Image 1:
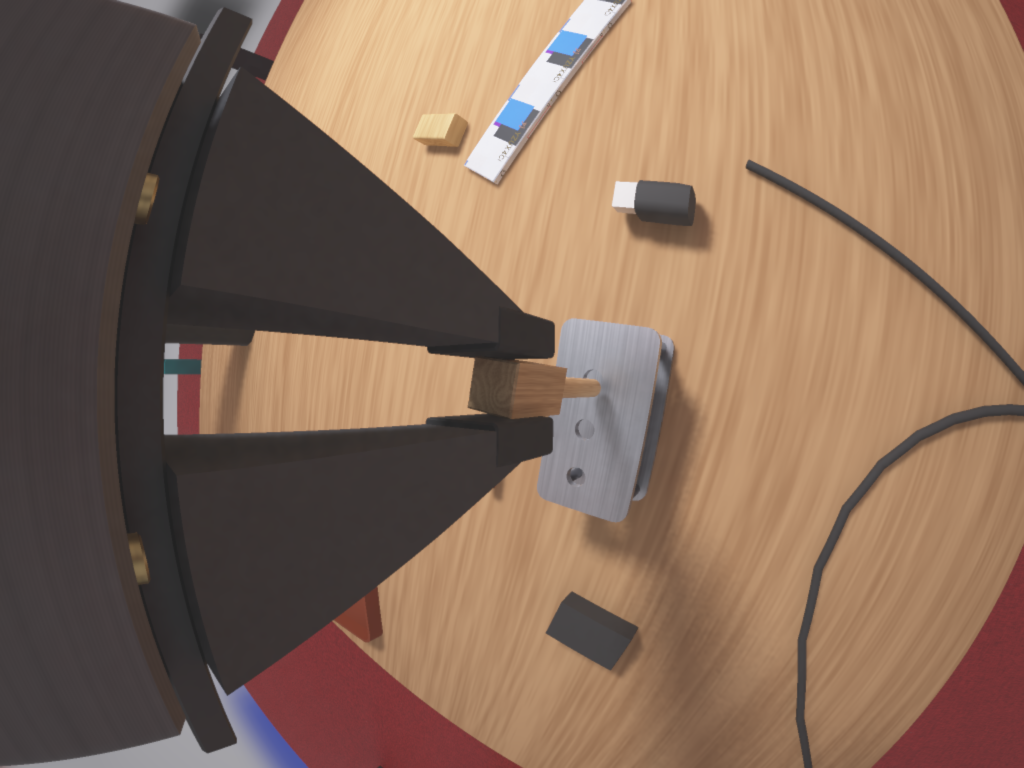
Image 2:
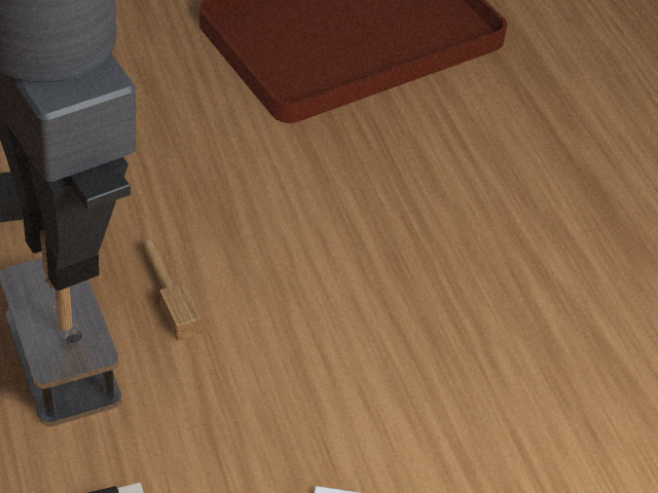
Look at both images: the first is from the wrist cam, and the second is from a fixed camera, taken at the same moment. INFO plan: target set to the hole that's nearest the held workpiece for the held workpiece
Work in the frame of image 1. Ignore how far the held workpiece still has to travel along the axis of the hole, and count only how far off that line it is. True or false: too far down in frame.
True
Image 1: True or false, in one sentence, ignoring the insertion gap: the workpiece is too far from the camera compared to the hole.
False, it is not too far from the camera.
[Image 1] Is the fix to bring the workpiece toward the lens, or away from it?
Away from the lens, 2.2 mm.
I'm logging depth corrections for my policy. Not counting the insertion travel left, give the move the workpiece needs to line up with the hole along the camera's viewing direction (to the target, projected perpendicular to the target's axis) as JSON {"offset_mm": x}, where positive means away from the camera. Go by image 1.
{"offset_mm": 2.2}
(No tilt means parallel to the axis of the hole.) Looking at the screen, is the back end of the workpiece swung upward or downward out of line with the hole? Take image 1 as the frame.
upward
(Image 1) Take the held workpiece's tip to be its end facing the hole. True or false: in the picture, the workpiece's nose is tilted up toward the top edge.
False
